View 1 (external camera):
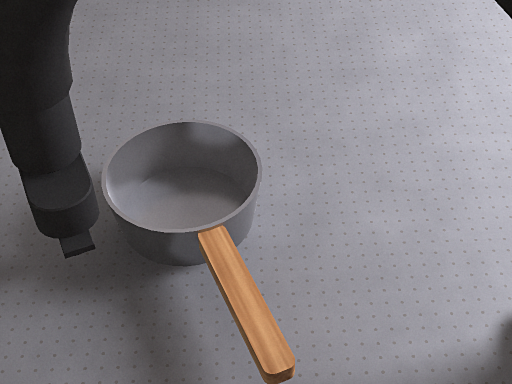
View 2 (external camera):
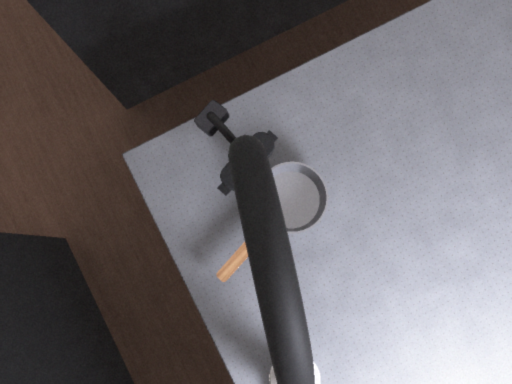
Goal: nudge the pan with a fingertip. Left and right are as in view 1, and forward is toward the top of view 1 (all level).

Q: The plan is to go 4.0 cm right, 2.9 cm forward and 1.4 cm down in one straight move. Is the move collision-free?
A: No
